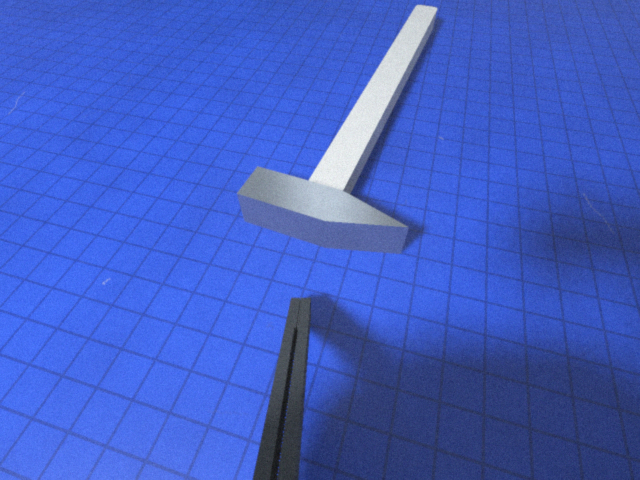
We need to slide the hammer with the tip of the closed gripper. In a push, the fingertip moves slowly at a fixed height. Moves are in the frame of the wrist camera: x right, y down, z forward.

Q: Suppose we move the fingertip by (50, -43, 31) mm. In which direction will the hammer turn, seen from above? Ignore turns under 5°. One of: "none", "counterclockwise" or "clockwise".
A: counterclockwise

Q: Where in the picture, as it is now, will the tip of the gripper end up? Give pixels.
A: (401, 213)

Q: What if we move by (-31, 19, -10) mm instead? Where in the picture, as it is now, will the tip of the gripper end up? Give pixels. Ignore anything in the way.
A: (221, 359)
